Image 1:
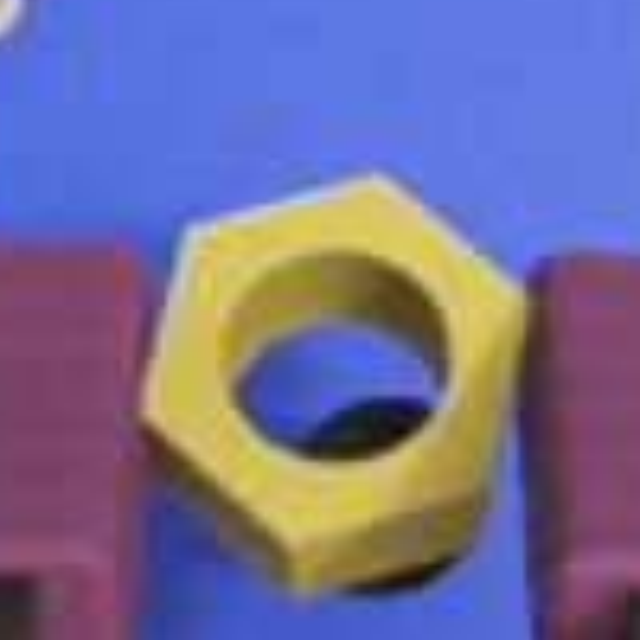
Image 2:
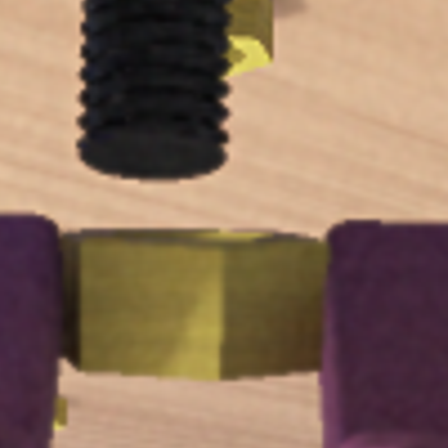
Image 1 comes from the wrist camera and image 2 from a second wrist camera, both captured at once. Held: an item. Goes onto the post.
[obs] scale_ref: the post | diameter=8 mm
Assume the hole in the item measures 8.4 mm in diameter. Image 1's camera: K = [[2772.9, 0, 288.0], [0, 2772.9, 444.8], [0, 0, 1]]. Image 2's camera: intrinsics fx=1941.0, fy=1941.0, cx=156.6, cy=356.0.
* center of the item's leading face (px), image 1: [334, 423]
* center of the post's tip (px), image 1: [387, 494]
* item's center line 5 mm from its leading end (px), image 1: [335, 374]
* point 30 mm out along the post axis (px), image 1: [407, 448]
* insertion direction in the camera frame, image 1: [0.02, 0.06, 1.00]
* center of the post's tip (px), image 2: [152, 161]
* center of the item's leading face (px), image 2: [192, 234]
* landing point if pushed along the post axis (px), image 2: [193, 176]
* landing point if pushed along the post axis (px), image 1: [334, 429]
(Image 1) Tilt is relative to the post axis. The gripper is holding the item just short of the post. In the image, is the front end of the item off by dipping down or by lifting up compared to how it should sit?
down
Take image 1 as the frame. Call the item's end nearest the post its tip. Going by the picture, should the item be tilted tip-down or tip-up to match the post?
tip-up
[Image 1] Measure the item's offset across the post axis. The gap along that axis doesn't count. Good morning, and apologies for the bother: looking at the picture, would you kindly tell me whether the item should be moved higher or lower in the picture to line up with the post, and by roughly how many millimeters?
Lower, by 2.6 mm
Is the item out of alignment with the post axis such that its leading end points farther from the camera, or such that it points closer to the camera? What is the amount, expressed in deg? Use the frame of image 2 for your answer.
17 deg closer
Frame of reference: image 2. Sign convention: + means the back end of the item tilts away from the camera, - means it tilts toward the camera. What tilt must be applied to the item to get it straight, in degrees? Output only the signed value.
-17
